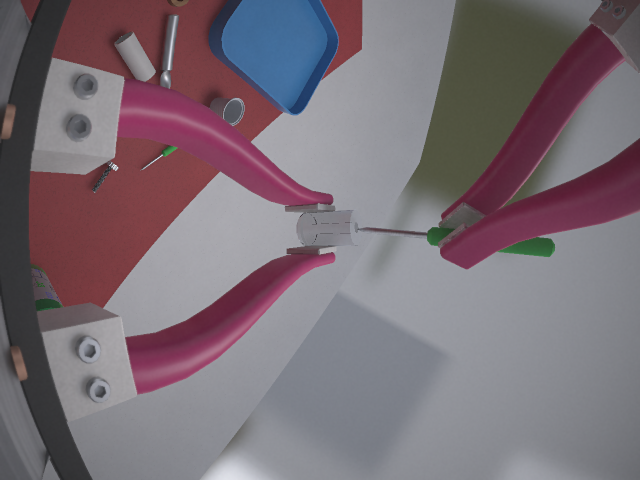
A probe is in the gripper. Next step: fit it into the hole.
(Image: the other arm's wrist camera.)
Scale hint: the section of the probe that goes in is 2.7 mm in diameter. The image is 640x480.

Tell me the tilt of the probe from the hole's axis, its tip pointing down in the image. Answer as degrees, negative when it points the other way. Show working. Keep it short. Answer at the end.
Tip at (357, 229)
50 mm back along its center line: (475, 240)
If it were straight, that would be at (476, 225)
The difference has a component of 14.7 px down in the image
At about 2.54 px/mm, that's 14.7 / 2.54 = 5.8 mm
Its rear end leans asin(5.8 / 50) = 7° that way, so its tip points up in the image
=> -7
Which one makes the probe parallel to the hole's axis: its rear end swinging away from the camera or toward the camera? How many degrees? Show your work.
If it were straight, the probe would be seen about 70° from end-on
It's seen about 74° from end-on
Its rear end leans 74 - 70 = 4° away from the camera, so its tip points toward the camera
=> Toward, 4 degrees
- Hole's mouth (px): (356, 227)
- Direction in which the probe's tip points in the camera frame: [-0.92, -0.09, 0.38]
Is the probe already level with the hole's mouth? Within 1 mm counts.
Yes
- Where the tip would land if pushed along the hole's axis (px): (357, 229)
